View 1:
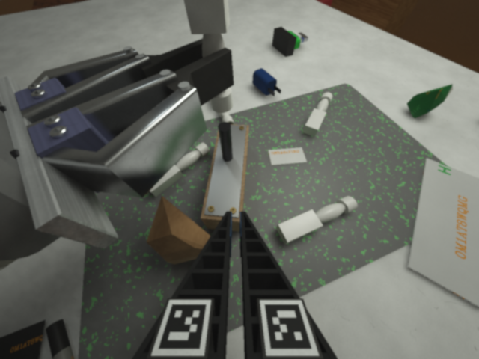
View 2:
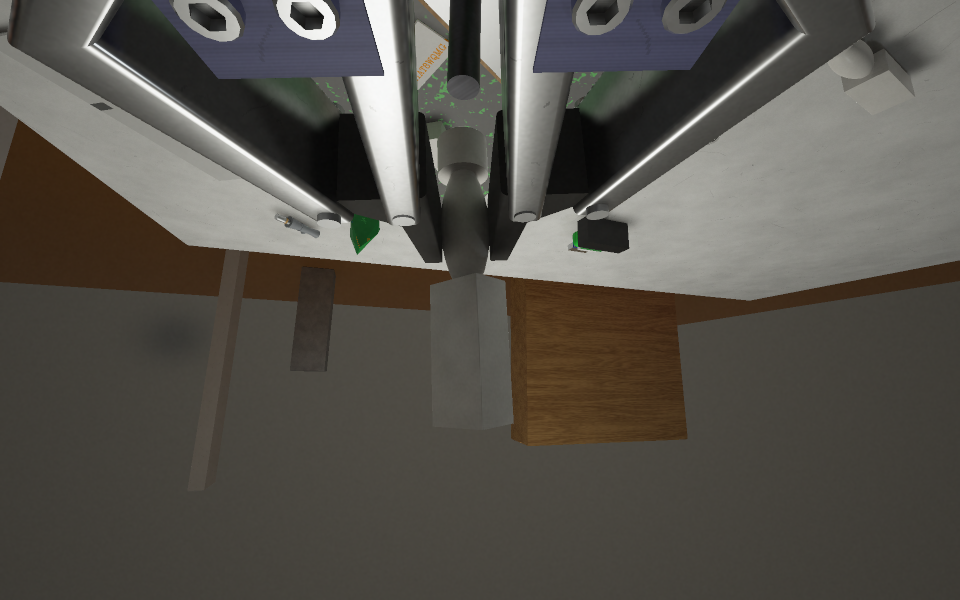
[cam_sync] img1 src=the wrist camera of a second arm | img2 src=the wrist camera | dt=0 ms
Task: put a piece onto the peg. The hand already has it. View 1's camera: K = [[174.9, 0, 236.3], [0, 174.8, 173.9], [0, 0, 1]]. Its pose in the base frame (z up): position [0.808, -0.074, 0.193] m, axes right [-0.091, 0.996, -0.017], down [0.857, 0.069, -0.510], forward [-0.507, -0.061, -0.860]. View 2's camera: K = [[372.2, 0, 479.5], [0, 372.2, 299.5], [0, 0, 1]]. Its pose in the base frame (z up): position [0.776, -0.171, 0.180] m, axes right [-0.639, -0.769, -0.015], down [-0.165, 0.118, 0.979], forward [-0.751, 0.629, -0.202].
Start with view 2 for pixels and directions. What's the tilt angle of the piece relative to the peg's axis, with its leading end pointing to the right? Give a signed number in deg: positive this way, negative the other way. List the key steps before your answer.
Leading end at (461, 142)
50 mm back along its center line: (467, 291)
If it were straight, that would be at (457, 291)
The difference has a component of 10.0 px to the right
At about 3.36 px/mm, that's 10.0 / 3.36 = 3.0 mm
Its back end leans asin(3.0 / 50) = 3° that way, so its leading end points to the left
Final answer: -3
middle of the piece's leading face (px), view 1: (222, 106)
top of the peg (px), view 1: (224, 126)
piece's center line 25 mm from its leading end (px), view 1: (217, 72)
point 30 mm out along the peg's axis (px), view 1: (221, 94)
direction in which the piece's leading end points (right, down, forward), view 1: [0.06, 0.55, 0.84]
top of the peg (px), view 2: (463, 88)
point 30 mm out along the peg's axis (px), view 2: (461, 169)
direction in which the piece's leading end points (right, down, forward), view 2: [-0.05, -0.98, 0.20]
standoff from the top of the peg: 20.3 mm
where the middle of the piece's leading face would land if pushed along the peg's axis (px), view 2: (463, 88)
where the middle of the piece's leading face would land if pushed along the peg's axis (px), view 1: (224, 126)
